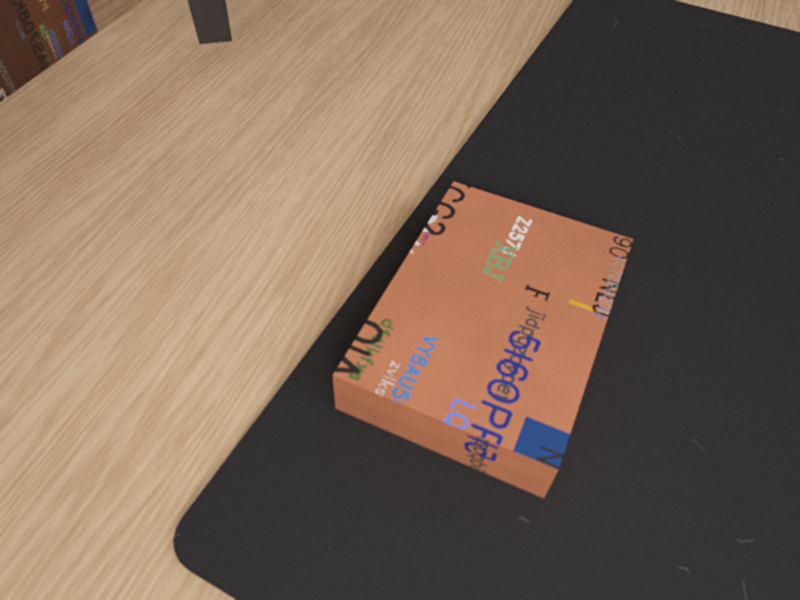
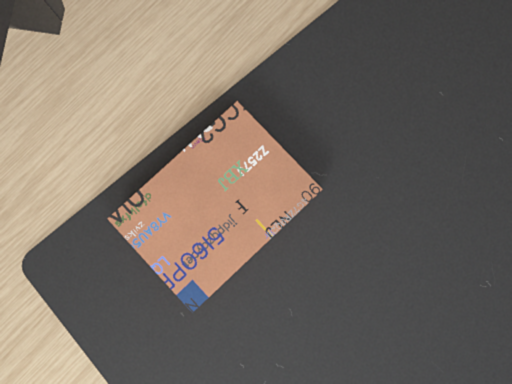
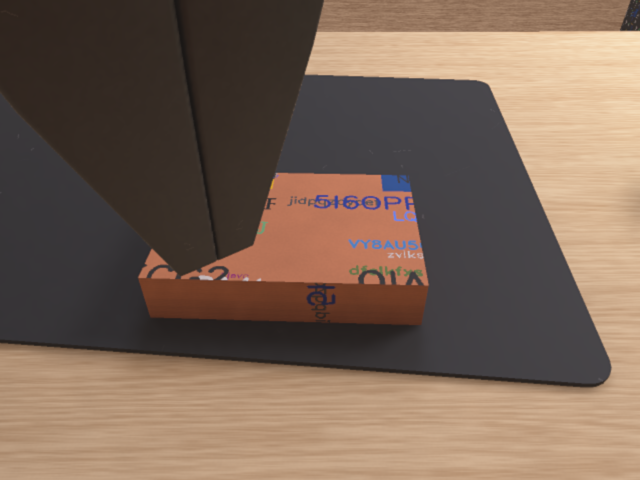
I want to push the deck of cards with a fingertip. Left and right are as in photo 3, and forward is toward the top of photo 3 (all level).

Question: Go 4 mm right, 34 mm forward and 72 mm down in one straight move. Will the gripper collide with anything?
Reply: No.
